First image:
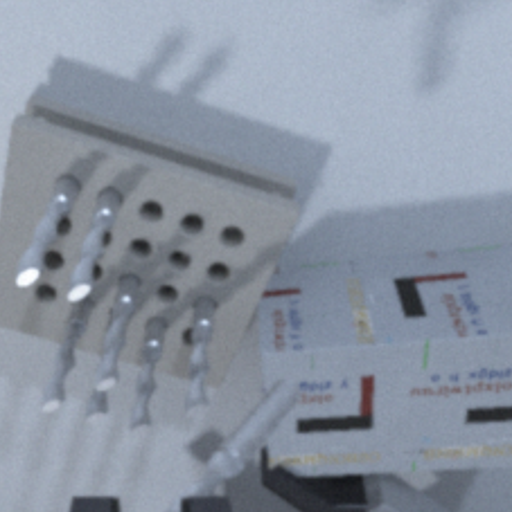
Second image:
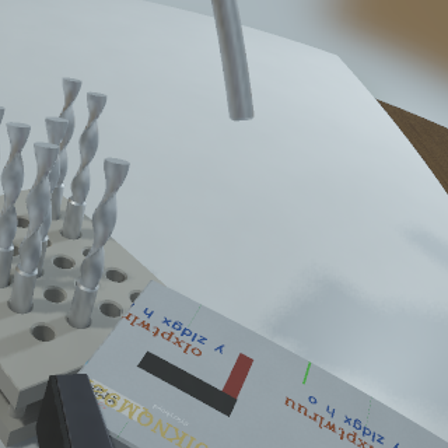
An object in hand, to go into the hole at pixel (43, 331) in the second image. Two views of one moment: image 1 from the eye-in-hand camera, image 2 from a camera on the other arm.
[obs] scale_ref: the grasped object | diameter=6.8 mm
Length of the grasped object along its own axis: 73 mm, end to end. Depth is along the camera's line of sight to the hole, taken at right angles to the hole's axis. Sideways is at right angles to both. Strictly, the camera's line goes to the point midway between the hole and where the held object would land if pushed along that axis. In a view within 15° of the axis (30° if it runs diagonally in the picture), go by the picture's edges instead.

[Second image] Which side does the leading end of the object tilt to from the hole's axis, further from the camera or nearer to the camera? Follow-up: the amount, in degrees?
Nearer, 16°

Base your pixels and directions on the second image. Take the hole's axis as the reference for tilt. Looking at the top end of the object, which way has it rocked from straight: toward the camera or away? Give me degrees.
Away from the camera, 16°

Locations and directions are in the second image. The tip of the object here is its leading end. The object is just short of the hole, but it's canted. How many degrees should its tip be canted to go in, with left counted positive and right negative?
+21°

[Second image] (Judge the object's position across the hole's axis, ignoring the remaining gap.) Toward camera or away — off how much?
22.0 mm away from the camera.
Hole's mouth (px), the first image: (192, 337)
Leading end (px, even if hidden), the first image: (288, 389)
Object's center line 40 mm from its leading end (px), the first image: (211, 481)
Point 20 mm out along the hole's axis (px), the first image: (189, 371)
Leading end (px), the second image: (242, 119)
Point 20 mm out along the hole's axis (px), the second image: (55, 279)
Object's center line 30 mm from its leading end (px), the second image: (224, 3)
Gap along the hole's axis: 71.3 mm
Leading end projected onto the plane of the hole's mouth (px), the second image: (171, 325)
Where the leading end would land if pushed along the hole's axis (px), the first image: (278, 249)

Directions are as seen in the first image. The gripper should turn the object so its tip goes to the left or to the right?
So the tip goes to the left.
